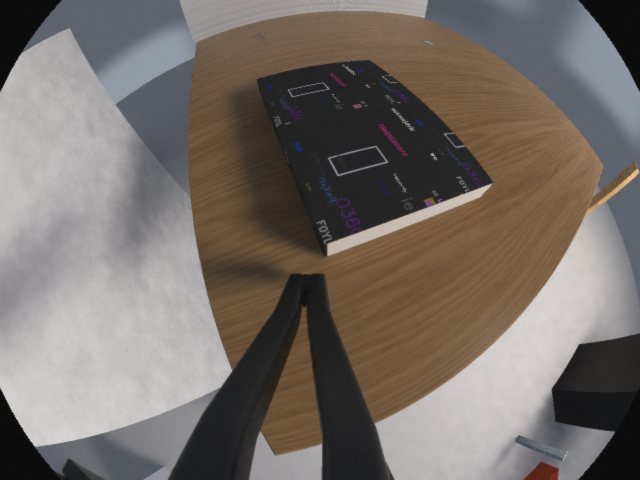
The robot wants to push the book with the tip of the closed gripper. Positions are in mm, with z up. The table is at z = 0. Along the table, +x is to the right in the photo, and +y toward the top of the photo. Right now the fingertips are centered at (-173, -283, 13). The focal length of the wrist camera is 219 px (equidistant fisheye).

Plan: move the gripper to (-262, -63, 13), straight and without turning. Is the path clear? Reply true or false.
true

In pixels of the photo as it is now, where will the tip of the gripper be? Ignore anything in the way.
(239, 85)
